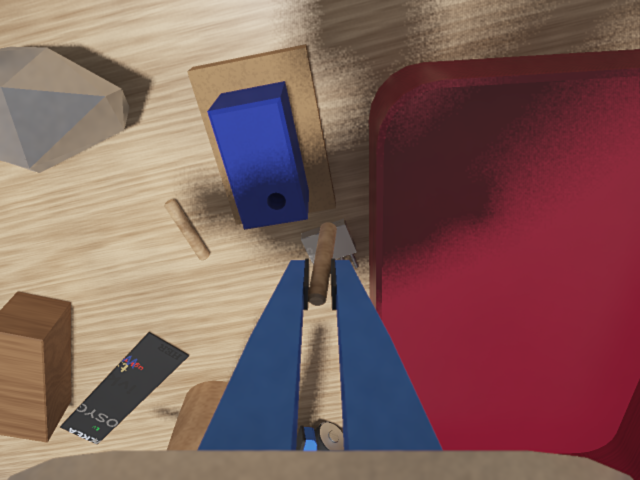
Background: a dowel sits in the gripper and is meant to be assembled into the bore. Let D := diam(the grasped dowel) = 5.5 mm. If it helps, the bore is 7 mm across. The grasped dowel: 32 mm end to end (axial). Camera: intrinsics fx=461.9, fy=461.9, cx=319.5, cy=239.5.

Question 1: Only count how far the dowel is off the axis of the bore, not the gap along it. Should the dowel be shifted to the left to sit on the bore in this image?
Yes
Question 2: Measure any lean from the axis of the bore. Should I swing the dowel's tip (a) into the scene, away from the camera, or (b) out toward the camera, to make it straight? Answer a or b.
a
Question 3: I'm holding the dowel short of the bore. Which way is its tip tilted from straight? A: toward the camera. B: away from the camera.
A
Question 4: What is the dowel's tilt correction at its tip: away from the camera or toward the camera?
The tip needs 13.3° away from the camera.
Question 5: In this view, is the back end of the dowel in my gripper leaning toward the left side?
Yes
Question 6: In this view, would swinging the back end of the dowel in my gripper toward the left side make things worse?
Yes
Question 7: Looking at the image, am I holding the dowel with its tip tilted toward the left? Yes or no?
No
